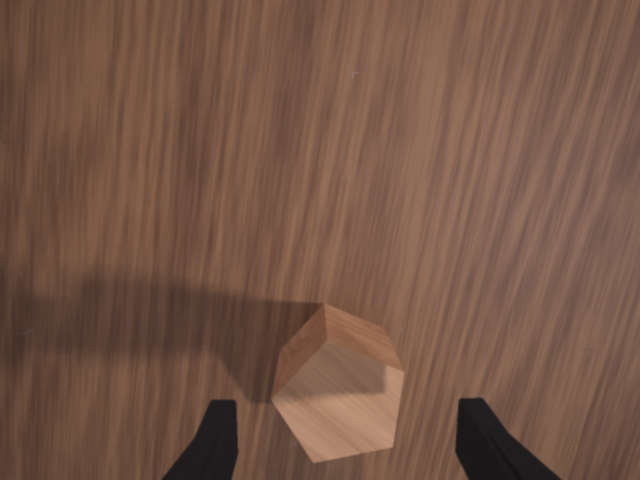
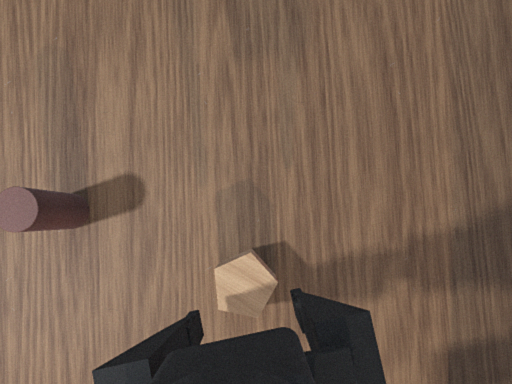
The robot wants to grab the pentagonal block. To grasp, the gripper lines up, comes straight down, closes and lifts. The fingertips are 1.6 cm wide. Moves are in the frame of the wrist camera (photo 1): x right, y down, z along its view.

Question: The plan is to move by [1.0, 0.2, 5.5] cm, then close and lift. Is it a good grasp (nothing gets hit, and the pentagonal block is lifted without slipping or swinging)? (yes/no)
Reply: no

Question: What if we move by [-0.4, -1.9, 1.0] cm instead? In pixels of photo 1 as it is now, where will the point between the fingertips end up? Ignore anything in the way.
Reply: [334, 353]

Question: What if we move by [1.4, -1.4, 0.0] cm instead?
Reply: [392, 381]

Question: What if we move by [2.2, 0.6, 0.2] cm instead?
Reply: [420, 443]

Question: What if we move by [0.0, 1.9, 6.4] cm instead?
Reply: [337, 404]

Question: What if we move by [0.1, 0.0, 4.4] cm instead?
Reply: [342, 377]

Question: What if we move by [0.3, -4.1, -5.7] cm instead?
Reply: [387, 332]

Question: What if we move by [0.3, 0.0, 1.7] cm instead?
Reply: [352, 403]
